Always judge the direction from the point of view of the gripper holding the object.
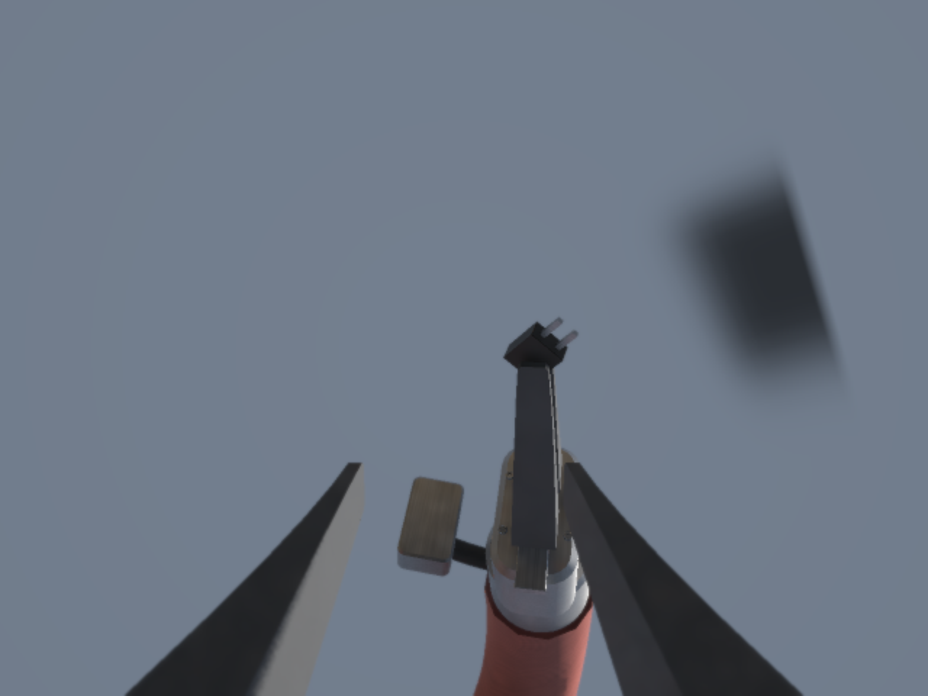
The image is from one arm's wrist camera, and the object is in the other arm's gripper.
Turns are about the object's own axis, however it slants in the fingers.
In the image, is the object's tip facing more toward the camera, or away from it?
toward
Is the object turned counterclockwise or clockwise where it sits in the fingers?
counterclockwise
